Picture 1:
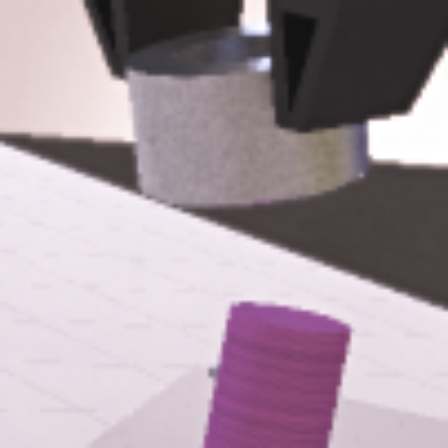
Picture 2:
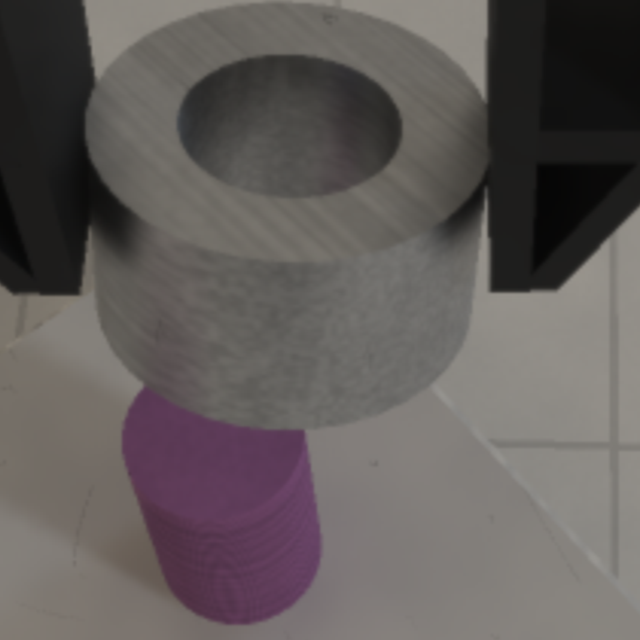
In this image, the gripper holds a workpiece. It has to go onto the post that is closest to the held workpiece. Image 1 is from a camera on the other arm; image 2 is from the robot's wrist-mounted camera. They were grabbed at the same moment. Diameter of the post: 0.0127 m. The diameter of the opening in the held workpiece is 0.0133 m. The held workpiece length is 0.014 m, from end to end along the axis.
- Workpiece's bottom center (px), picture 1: [254, 175]
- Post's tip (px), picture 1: [290, 317]
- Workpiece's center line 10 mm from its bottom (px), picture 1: [244, 85]
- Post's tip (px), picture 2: [213, 435]
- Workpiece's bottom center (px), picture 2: [285, 295]
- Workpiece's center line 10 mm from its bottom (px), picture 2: [288, 175]
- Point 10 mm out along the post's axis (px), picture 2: [196, 369]
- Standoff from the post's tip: 14.0 mm
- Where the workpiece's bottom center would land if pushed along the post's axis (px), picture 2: [300, 393]
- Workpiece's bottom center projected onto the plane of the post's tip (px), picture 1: [230, 302]

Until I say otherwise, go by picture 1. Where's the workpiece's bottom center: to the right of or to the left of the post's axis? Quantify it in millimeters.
Left, 6.3 mm

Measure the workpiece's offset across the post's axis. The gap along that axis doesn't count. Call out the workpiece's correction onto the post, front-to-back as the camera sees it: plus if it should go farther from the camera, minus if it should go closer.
-2.3 mm

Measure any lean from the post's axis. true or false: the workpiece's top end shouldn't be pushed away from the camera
false
